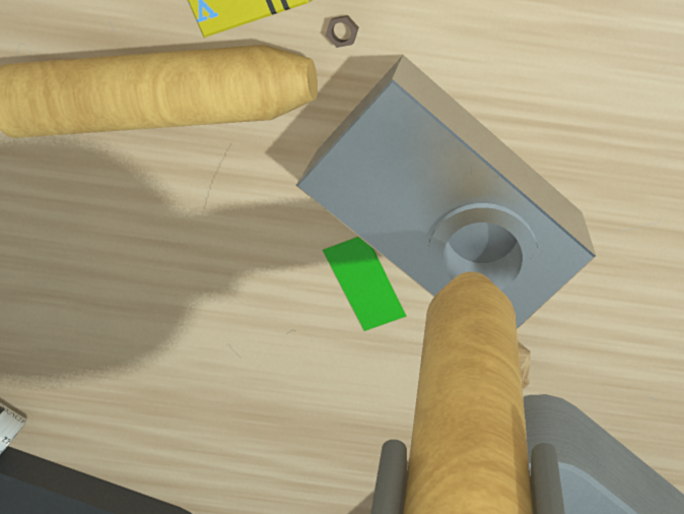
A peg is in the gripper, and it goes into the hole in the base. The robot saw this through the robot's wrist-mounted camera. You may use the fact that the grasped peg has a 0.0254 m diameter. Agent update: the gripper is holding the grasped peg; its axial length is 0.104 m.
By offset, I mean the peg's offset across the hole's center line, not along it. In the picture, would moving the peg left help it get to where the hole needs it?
No
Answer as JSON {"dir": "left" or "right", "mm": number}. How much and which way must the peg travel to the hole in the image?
{"dir": "right", "mm": 4}
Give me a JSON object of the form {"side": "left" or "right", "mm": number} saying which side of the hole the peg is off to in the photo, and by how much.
{"side": "left", "mm": 4}
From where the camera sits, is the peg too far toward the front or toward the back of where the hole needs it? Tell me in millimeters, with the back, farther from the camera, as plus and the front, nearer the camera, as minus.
+2 mm
